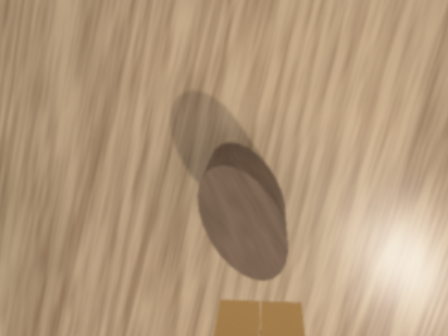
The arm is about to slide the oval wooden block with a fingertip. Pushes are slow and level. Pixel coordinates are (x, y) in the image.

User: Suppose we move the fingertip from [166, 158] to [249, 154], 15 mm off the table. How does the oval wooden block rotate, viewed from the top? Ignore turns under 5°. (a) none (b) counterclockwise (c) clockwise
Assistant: c
